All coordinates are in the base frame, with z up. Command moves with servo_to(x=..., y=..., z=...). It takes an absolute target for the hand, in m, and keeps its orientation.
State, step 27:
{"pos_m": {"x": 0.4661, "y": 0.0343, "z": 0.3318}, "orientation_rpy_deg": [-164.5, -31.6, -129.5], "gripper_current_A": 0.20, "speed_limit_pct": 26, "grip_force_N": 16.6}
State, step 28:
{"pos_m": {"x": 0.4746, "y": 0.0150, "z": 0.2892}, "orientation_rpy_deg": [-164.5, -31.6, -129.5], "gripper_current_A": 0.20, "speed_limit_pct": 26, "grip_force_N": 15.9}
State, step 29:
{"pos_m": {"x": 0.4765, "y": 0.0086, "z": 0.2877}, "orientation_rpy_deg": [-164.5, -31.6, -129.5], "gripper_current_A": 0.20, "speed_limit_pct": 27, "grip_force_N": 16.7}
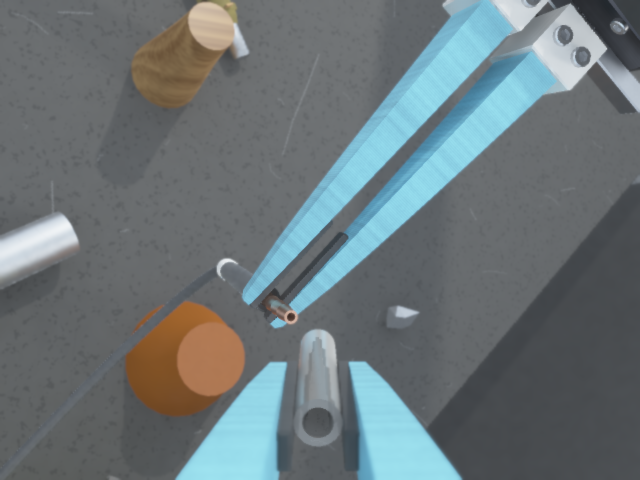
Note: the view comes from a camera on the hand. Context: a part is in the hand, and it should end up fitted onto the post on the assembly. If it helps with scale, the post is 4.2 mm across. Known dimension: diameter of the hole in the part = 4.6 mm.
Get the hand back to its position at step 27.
servo_to(x=0.4661, y=0.0343, z=0.3318)
